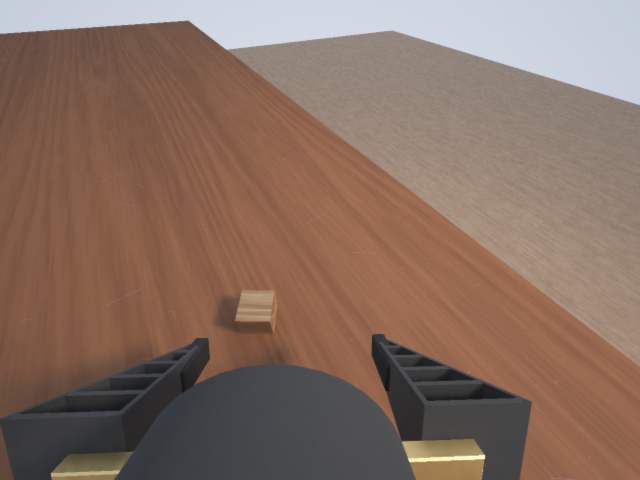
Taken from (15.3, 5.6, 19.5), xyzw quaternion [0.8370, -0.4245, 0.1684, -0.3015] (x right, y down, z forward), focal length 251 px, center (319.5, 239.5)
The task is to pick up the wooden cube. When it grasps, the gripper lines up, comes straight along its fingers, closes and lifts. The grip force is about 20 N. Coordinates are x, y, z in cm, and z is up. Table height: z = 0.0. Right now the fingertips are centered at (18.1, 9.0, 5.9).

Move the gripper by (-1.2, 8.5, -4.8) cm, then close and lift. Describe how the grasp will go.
A finger hits the wooden cube on the way in.
